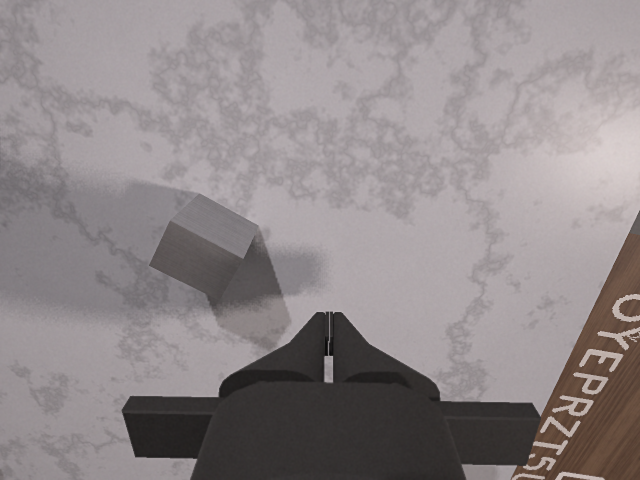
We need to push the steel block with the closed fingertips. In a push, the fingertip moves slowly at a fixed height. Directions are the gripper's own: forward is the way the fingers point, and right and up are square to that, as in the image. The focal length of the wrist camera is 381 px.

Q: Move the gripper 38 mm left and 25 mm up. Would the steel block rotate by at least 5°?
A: No.

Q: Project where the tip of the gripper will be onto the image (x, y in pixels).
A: (229, 264)

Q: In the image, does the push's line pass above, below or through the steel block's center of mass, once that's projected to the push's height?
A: Through it
